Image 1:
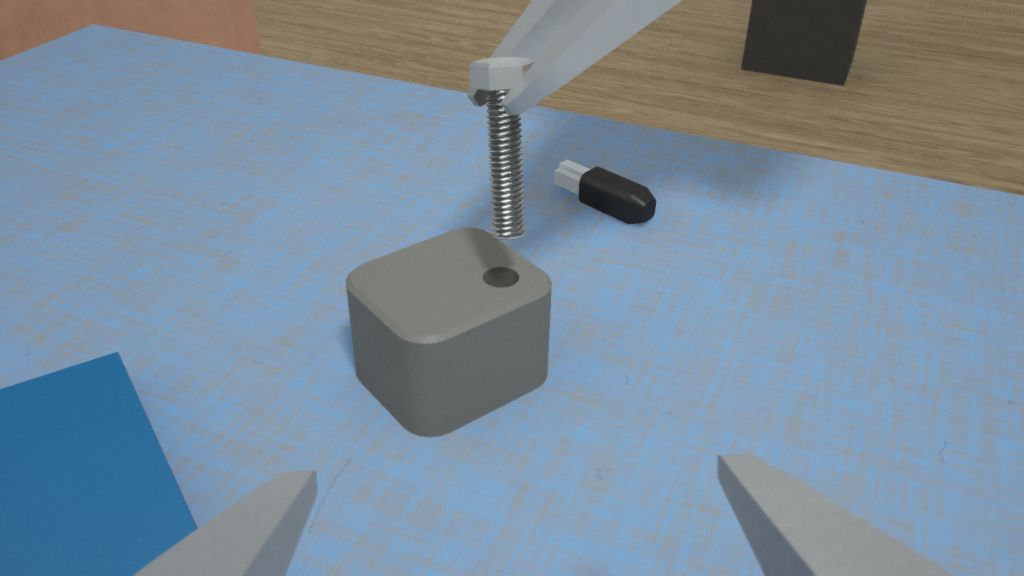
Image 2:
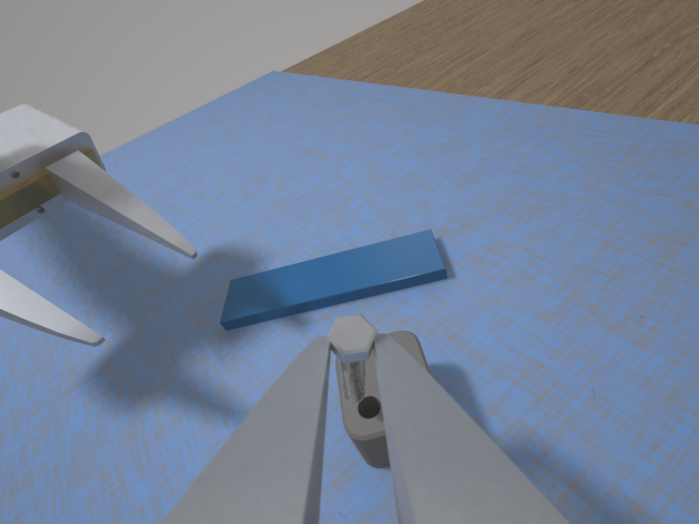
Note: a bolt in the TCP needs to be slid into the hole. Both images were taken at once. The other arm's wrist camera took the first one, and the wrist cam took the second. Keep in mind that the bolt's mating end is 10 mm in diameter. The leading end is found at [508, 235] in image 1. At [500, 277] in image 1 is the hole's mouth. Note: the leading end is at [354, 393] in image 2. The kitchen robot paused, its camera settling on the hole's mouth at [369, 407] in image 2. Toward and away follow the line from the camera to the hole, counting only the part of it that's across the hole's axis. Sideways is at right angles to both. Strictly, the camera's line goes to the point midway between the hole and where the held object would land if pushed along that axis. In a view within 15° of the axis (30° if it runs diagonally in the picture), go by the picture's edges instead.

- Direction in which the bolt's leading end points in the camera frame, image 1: [0.04, 0.94, 0.35]
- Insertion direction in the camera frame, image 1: [-0.01, 0.82, 0.57]
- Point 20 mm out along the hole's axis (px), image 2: [358, 386]
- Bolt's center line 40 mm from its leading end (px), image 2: [352, 346]
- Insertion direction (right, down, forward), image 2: [0.27, 0.71, 0.65]
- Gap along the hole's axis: 16 mm
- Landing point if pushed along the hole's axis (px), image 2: [363, 409]
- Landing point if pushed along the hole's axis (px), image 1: [508, 281]

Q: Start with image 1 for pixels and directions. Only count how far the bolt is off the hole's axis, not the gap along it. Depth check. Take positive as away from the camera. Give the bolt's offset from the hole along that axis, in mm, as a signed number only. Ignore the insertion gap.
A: -2

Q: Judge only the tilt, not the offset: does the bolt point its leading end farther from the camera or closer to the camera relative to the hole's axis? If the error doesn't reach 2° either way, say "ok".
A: Closer

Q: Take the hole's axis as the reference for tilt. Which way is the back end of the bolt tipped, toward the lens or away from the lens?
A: Away from the lens
